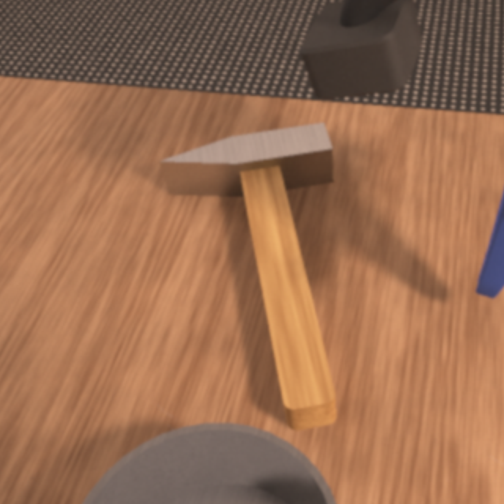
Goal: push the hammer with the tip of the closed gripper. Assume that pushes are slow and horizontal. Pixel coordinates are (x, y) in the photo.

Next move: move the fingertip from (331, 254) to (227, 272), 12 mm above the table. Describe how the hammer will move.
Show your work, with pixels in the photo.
In the photo, it goes mostly left.
The center of mass is at (265, 173).
The push's line passes below the center of mass.
Pushing left, below the center of mass, turns it clockwise.
Answer: It slides, and turns clockwise by about 30° (seen from above).
